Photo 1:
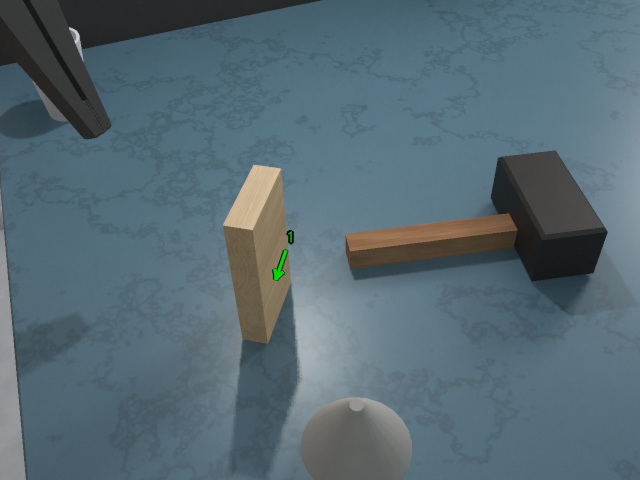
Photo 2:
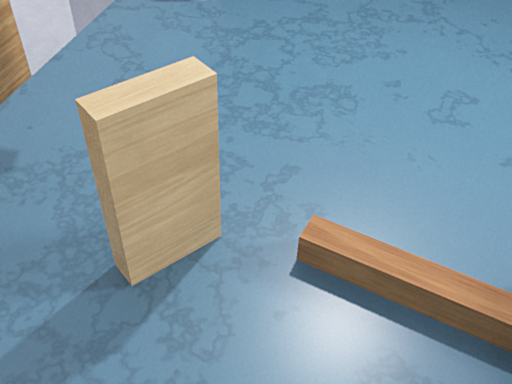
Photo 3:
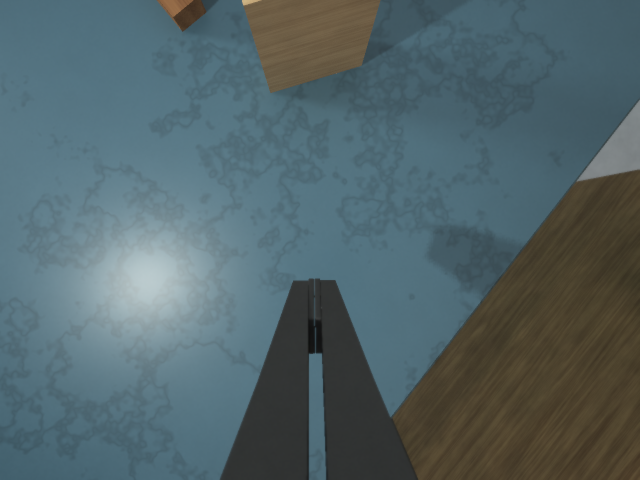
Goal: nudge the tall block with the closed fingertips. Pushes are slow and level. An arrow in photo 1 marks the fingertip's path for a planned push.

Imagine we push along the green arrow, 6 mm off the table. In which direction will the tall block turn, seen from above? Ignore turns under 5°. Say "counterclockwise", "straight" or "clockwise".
straight
